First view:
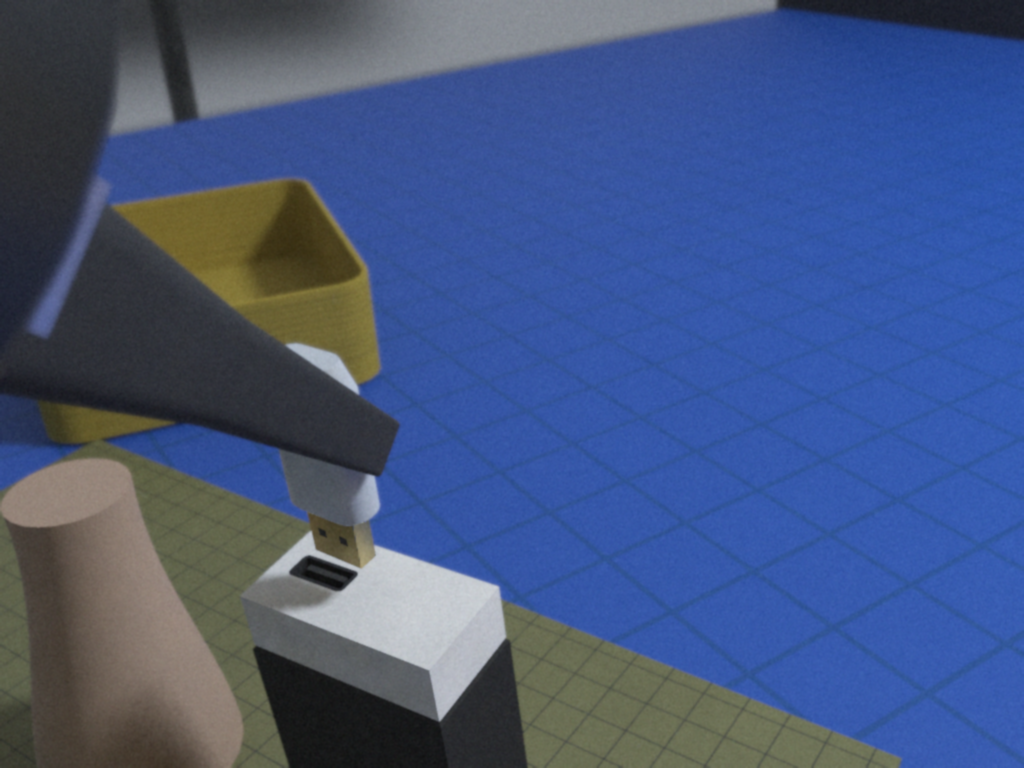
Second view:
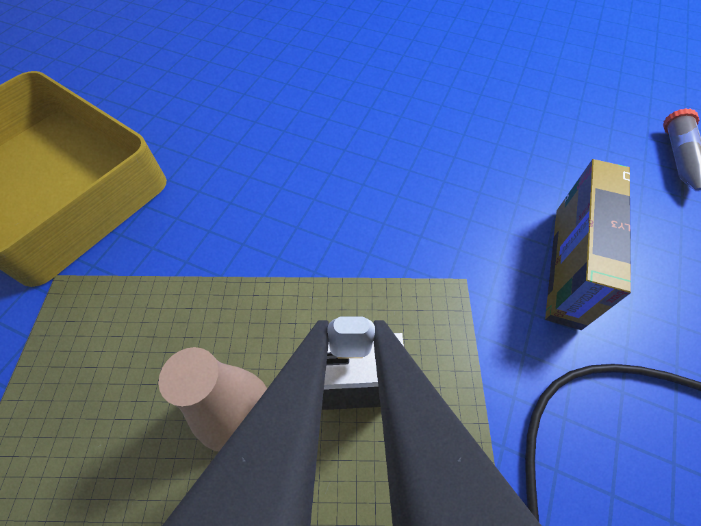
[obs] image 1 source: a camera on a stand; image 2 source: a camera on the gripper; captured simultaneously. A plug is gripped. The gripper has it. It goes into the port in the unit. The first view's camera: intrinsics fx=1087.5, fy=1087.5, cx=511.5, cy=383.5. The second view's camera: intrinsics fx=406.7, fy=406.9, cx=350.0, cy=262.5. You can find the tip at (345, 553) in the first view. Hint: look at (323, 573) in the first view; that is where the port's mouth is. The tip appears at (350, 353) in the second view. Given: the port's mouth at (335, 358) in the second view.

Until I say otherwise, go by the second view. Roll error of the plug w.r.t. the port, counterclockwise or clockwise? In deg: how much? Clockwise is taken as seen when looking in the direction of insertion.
3 degrees clockwise

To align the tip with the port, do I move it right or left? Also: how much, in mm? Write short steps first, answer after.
Tip at (350, 353), port at (335, 358)
Gap along the axis ≈ 7.7 mm
Pushed straight in, it lands at (350, 357)
Its miss has a component of 15.1 px right
Scale that way ≈ 2.02 px/mm
Offset = 15.1 / 2.02 = 7.5 mm
Final answer: 7.5 mm left

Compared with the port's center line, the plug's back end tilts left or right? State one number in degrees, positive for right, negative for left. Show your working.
Tip at (350, 353)
30 mm back along its center line: (351, 335)
If it were straight, that would be at (350, 336)
The difference has a component of 0.9 px right
At about 2.43 px/mm, that's 0.9 / 2.43 = 0.4 mm
Its back end leans asin(0.4 / 30) = 1° that way, so its tip points left
Final answer: 1

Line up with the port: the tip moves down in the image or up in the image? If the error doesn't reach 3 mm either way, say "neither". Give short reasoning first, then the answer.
Tip at (350, 353), port at (335, 358)
Gap along the axis ≈ 7.7 mm
Pushed straight in, it lands at (350, 357)
Its miss has a component of 0.9 px up in the image
Scale that way ≈ 2.02 px/mm
Offset = 0.9 / 2.02 = 0.4 mm
Final answer: neither

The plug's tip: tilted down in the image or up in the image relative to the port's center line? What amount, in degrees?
1 degree down

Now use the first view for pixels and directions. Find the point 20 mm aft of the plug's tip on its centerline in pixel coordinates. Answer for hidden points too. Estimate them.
(327, 469)

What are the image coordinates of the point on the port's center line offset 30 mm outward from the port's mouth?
(292, 450)

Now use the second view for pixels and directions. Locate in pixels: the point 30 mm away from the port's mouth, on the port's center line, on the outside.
(332, 342)

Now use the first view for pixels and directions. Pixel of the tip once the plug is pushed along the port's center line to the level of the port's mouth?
(352, 583)
